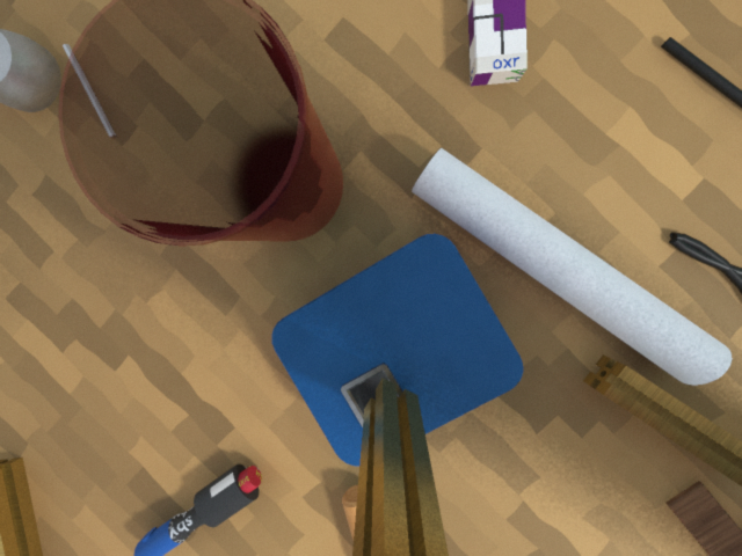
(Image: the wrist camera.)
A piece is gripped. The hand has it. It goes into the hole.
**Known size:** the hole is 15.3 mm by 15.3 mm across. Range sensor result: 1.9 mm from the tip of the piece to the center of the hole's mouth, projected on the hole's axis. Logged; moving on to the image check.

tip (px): (390, 402)
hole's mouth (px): (375, 398)
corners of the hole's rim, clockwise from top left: (348, 391), (382, 372), (402, 406), (368, 424)
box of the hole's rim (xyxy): [348, 372, 402, 424]
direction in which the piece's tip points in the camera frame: [0.03, -0.21, 0.98]
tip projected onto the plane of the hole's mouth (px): (390, 400)
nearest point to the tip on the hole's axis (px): (375, 400)
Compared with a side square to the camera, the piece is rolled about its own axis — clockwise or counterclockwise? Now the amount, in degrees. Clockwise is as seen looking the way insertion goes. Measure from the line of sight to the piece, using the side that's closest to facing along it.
31° clockwise
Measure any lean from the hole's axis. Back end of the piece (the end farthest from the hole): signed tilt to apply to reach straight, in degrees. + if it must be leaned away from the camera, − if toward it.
-8°
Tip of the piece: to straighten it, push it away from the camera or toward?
Away
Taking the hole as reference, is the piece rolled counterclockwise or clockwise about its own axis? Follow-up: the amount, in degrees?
31° counterclockwise
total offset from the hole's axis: 5.9 mm
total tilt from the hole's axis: 9°
